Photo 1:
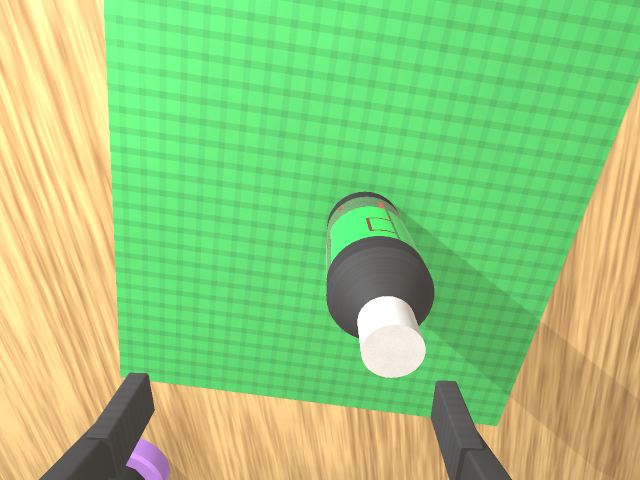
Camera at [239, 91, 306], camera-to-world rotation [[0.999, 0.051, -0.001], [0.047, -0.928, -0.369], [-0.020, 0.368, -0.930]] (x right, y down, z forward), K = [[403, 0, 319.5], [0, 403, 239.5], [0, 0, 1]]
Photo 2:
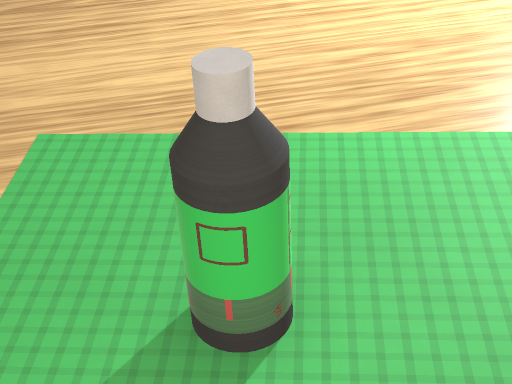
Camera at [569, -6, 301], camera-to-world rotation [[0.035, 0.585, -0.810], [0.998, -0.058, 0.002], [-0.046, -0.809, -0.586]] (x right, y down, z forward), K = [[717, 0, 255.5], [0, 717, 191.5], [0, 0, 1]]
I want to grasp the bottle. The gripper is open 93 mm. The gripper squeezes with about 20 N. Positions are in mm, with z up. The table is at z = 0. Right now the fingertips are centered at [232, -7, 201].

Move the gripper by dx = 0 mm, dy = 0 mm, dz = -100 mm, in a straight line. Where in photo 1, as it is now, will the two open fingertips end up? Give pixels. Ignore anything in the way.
[224, 264] and [389, 268]

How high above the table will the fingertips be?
102 mm

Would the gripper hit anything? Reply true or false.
true
